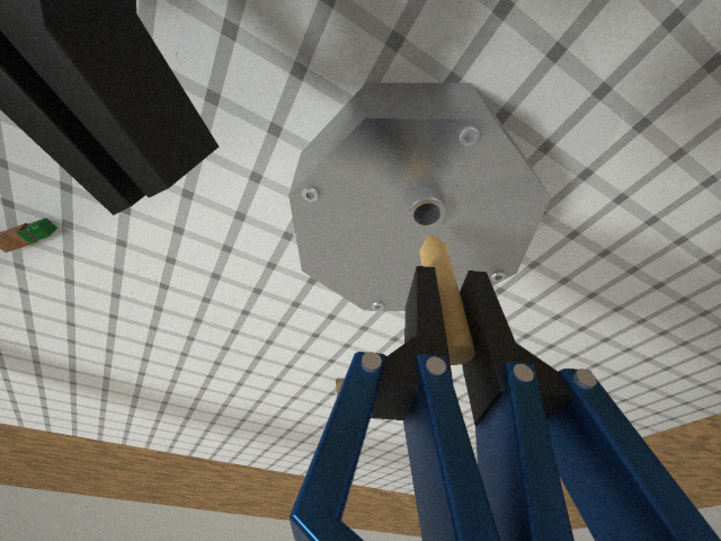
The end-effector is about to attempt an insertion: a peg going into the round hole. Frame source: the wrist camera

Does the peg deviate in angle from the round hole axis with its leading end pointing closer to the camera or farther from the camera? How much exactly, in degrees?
0 deg
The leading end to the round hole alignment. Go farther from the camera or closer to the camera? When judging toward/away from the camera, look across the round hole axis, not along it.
closer
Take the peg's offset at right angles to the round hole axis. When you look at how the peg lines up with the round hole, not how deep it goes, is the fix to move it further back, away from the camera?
No
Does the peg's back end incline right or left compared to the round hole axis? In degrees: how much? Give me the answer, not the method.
1 deg right
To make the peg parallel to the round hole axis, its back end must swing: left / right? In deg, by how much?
1 deg left
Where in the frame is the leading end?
[431, 240]
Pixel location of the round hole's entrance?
[427, 214]
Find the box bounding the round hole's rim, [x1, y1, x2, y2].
[413, 203, 440, 225]
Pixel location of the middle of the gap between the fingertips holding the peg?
[443, 290]
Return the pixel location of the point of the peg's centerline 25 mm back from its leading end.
[442, 288]
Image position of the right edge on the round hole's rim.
[440, 211]
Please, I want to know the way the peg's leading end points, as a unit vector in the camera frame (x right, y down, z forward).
[0.00, -0.71, 0.71]
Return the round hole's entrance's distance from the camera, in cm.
14.2 cm
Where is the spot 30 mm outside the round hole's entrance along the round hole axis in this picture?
[437, 268]
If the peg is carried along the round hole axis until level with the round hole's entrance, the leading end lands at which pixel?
[428, 225]
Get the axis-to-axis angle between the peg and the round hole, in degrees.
1
